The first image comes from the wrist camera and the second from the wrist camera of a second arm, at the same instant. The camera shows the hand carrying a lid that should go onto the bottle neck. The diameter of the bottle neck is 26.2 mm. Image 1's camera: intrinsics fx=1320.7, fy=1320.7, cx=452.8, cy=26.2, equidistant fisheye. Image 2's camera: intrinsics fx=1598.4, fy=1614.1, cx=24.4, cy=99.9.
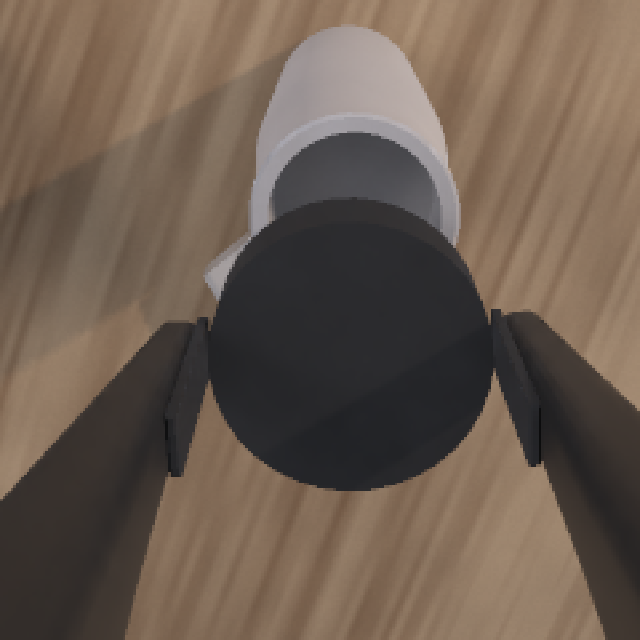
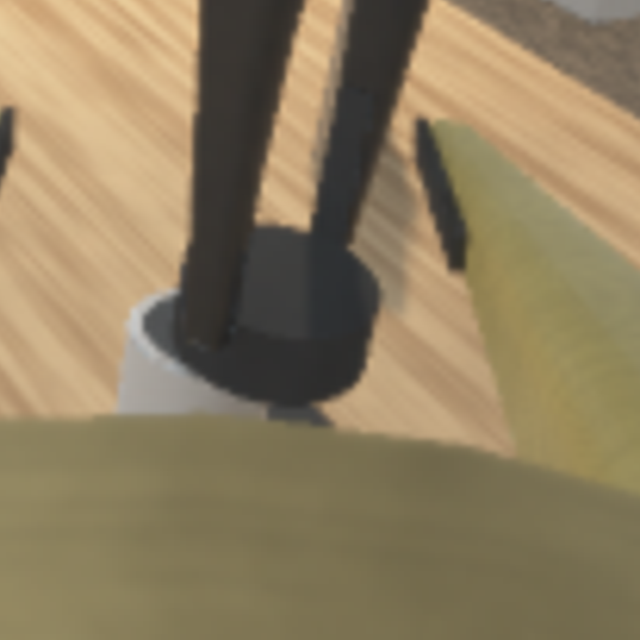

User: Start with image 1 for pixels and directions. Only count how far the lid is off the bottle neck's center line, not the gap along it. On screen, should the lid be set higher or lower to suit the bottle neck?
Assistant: higher
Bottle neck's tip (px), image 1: (354, 218)
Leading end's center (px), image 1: (349, 326)
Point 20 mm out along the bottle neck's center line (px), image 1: (357, 258)
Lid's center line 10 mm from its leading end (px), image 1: (350, 351)
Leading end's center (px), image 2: (267, 344)
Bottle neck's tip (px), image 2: (205, 330)
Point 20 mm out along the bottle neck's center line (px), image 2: (222, 231)
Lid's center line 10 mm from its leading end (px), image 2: (277, 294)
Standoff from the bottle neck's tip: 4 mm
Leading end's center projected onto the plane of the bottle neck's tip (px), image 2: (263, 366)
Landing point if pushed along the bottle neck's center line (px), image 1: (349, 315)

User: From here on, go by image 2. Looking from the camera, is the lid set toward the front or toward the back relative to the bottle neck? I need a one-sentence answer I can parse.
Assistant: It is set toward the front.

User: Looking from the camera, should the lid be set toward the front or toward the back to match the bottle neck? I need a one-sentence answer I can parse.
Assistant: It should be set toward the back.
